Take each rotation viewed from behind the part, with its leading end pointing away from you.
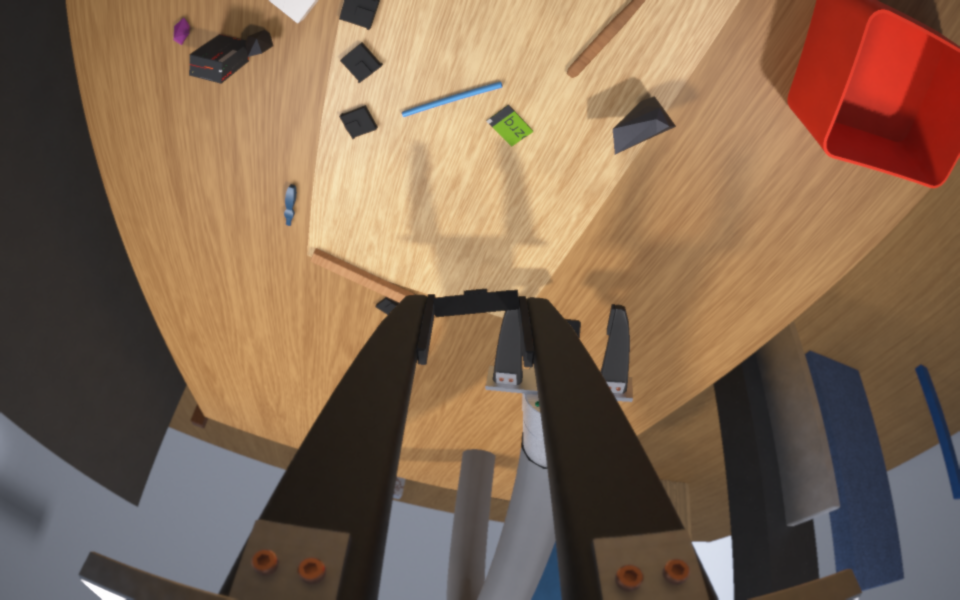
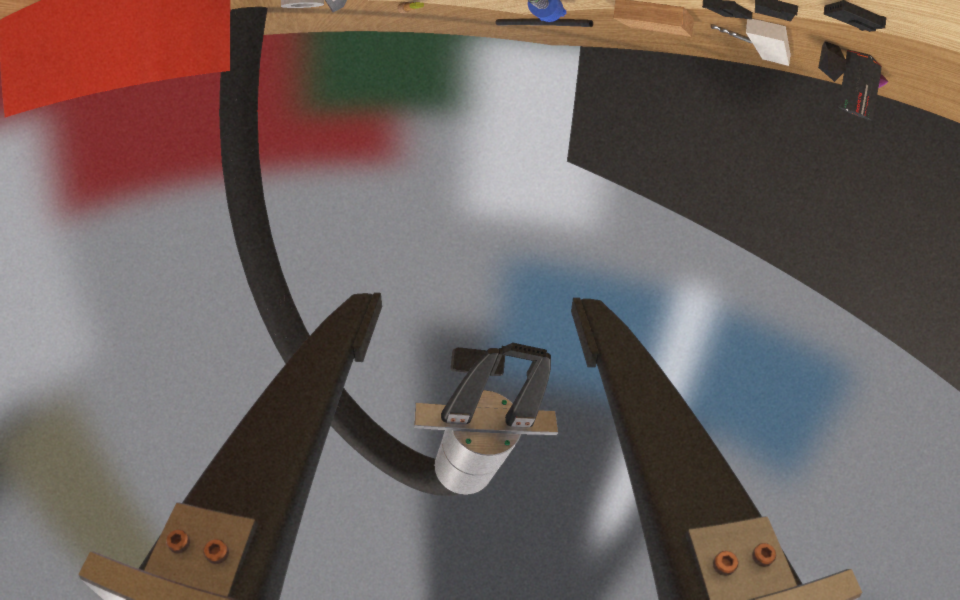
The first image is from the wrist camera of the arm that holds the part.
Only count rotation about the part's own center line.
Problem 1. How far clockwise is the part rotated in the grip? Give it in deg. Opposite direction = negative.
-7
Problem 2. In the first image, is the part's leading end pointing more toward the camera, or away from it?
away
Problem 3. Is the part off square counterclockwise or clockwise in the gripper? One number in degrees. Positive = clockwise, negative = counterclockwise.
-7
